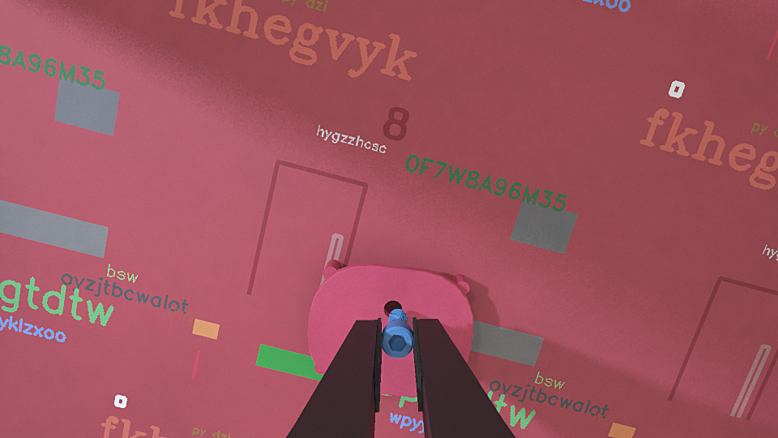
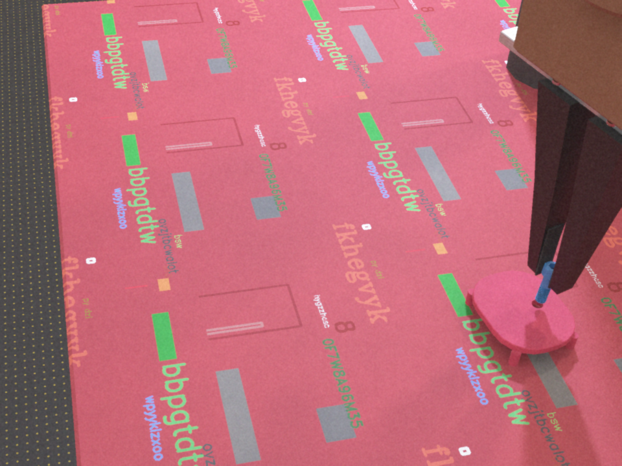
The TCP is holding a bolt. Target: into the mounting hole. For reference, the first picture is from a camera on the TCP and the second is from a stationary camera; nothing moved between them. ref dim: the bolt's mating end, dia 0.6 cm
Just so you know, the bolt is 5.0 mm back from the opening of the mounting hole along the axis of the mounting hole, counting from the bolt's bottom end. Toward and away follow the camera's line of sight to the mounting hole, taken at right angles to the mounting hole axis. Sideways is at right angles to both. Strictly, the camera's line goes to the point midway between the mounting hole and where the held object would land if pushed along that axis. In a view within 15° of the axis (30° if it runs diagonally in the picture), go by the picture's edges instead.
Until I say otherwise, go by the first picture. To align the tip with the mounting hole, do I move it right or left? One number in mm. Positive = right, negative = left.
-2
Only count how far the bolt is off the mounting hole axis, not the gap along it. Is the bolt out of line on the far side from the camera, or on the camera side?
On the far side from the camera, 1 mm.
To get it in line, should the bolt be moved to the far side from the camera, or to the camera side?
To the camera side, 1 mm.
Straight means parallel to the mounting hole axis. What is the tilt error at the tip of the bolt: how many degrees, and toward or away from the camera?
5° away from the camera
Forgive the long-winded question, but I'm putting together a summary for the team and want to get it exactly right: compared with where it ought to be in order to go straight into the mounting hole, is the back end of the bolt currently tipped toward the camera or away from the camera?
Toward
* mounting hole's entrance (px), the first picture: [393, 309]
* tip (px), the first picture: [397, 317]
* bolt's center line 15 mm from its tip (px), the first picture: [397, 332]
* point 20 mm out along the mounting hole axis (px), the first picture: [392, 334]
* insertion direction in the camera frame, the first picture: [0.01, -0.20, 0.98]
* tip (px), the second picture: [540, 300]
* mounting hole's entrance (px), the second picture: [537, 304]
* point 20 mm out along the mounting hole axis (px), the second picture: [546, 277]
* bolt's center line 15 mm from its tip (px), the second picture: [548, 278]
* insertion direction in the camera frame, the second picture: [-0.06, 0.74, 0.67]
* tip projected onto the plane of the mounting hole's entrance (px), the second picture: [538, 306]
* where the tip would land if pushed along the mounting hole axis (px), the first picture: [397, 311]
